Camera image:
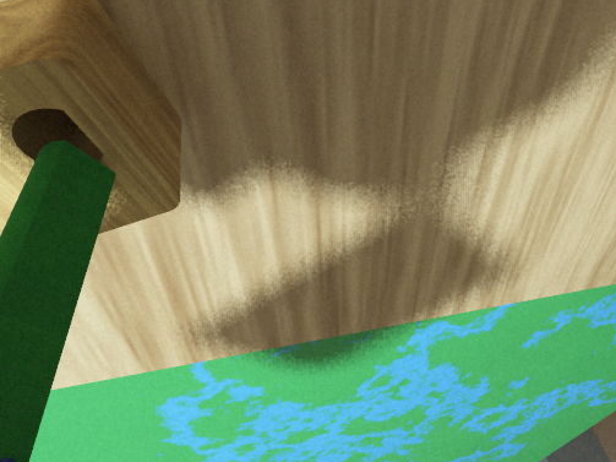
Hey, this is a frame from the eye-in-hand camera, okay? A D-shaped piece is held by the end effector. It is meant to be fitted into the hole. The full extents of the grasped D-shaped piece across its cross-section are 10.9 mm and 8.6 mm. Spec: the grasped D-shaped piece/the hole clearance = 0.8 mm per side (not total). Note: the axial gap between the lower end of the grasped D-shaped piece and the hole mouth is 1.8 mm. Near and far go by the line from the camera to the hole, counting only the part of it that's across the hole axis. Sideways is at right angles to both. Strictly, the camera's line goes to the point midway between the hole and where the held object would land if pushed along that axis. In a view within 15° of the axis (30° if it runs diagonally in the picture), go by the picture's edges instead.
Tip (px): (78, 165)
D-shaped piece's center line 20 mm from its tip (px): (46, 250)
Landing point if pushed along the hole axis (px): (79, 159)
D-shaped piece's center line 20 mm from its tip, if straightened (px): (60, 246)
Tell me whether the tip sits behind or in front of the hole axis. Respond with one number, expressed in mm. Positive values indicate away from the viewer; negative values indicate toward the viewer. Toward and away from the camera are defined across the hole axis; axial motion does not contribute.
+3
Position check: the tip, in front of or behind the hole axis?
Behind
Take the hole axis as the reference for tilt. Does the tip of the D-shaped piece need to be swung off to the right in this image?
No.
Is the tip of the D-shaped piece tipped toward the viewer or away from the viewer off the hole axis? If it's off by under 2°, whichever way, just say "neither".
Toward
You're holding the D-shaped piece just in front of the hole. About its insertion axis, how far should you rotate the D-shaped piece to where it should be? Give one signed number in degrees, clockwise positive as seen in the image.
+17°
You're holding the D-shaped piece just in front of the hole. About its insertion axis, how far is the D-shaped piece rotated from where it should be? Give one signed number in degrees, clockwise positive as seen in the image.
-17°
